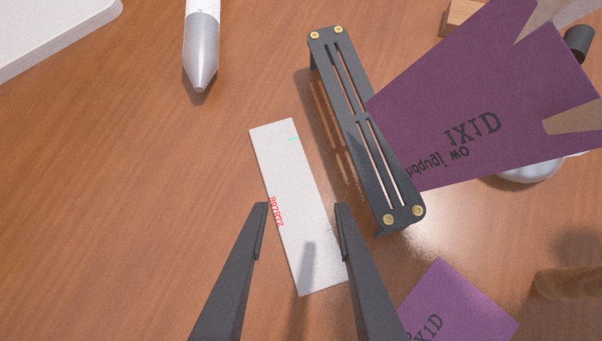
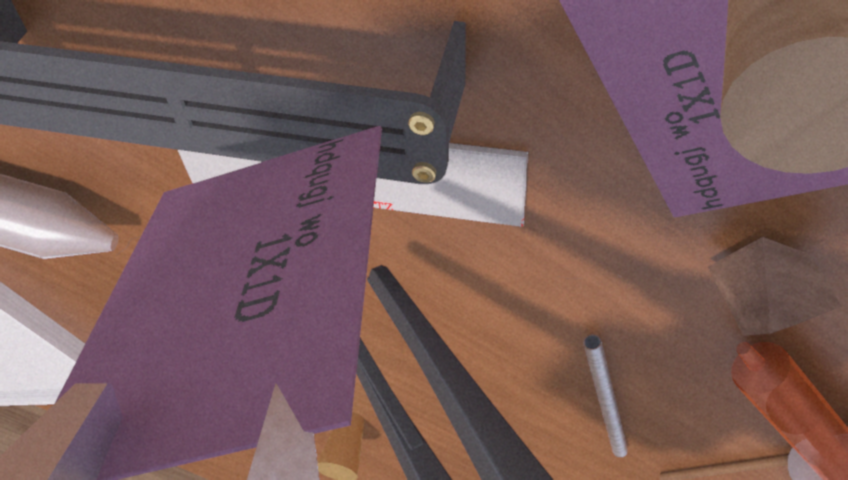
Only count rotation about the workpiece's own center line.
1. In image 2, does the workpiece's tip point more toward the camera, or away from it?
Away
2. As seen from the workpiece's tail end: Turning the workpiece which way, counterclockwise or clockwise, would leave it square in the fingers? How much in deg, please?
Clockwise, 18.6°
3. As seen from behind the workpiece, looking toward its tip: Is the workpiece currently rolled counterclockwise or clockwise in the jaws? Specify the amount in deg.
Counterclockwise, 18.6°
